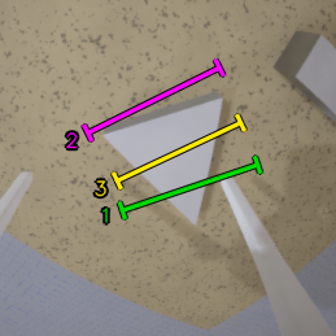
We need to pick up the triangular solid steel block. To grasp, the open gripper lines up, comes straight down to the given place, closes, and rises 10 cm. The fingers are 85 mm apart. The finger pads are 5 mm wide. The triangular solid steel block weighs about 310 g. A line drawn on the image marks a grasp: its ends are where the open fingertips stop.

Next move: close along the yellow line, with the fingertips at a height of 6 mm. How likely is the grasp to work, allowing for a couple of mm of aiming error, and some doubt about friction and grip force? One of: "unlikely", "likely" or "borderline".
likely
